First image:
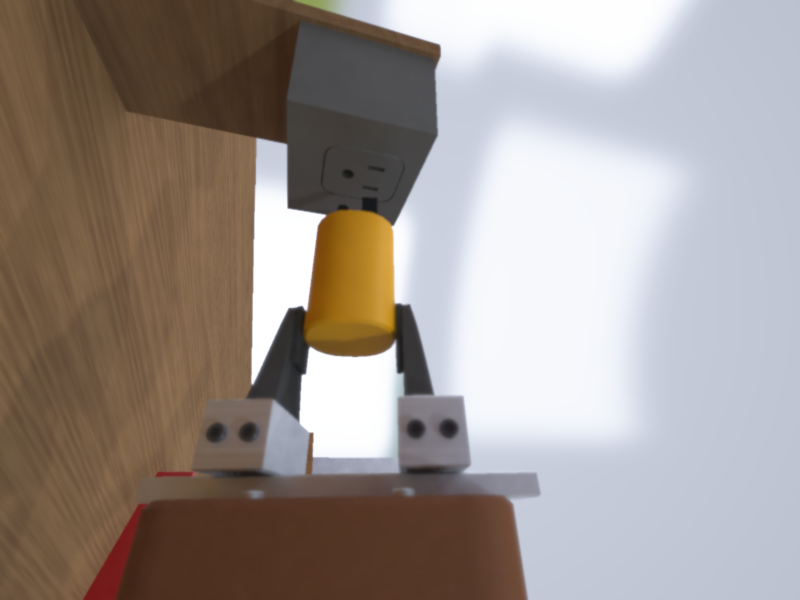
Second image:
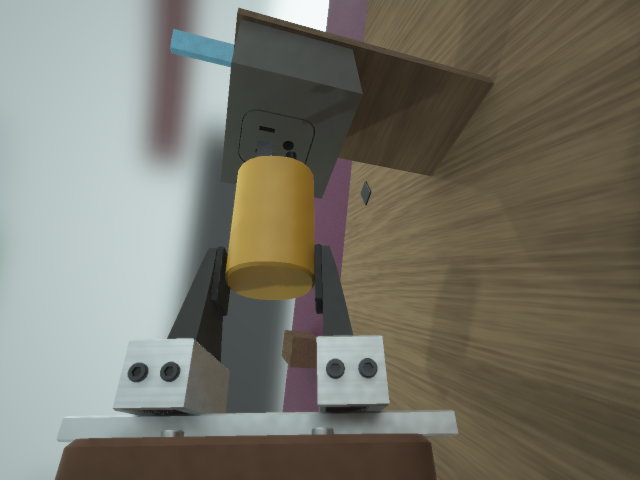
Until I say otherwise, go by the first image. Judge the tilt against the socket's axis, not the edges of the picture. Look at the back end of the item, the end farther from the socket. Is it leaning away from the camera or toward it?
Toward it

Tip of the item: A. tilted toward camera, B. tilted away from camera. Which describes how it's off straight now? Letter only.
B

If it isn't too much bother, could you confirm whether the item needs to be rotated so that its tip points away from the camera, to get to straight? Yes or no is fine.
No

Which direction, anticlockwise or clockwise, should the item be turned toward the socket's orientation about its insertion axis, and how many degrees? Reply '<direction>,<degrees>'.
clockwise,10

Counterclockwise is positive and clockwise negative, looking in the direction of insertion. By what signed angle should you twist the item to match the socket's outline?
-10°

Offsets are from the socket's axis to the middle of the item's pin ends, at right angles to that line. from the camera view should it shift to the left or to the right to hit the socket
to the right

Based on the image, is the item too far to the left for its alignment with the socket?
Yes

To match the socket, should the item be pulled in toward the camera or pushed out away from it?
Pulled in

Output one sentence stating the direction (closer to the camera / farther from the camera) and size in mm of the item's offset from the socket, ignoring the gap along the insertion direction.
The item is 4 mm farther from the camera.

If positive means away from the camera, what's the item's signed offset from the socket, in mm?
+4 mm
